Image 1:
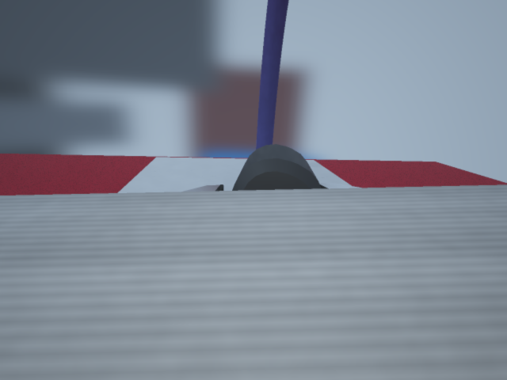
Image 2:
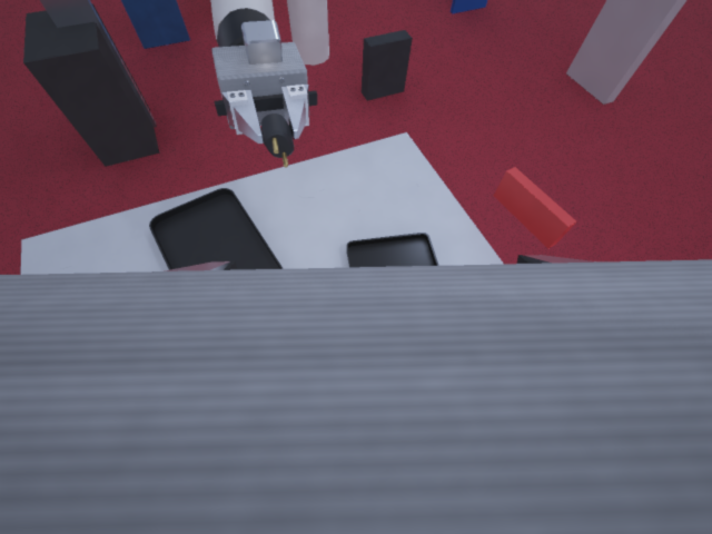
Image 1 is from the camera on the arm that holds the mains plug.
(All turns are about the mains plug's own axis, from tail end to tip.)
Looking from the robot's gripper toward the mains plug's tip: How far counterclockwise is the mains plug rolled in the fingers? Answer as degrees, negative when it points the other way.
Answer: -22
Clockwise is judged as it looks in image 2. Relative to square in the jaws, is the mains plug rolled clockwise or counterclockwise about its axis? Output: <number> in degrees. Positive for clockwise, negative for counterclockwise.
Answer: -22
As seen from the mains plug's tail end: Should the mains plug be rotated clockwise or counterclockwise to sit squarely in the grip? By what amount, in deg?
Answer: 22° counterclockwise
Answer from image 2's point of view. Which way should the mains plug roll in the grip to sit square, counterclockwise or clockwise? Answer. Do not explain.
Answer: clockwise
